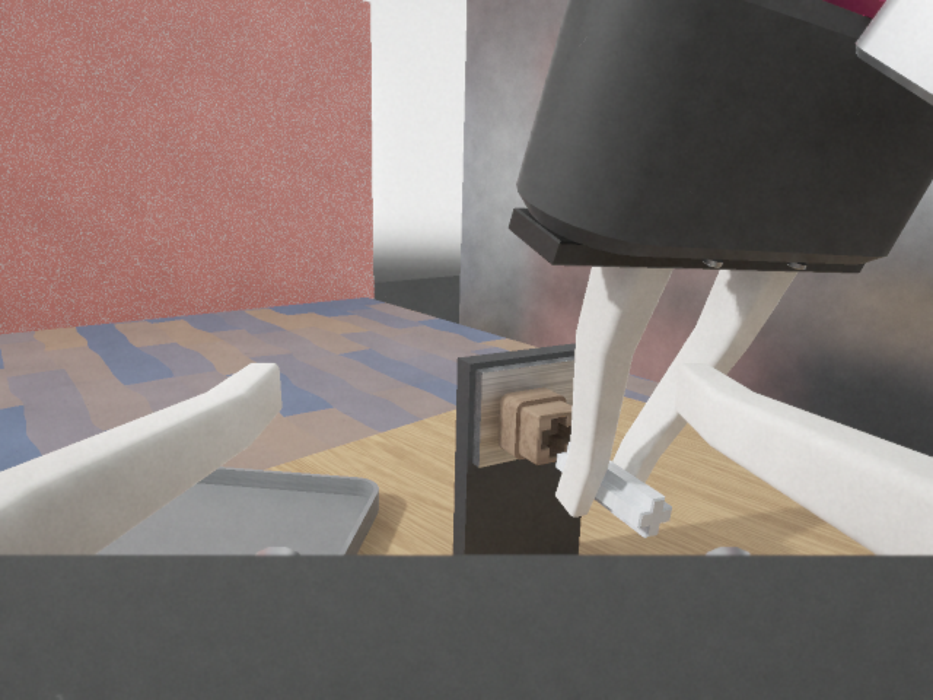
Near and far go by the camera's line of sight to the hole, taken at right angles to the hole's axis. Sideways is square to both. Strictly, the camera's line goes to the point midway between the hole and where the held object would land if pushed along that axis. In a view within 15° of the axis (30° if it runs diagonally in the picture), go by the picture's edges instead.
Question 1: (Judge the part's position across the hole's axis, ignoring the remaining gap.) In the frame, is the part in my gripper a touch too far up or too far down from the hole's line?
down
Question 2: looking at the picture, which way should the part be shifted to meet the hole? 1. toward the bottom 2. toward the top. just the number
2
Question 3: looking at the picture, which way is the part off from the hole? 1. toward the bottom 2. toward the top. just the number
1
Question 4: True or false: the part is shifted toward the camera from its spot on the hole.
False
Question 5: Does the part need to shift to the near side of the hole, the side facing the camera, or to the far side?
near
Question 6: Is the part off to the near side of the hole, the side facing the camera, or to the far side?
far
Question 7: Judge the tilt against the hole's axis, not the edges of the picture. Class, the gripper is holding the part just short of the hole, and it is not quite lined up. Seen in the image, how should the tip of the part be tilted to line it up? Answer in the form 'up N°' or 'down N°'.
down 3.7°
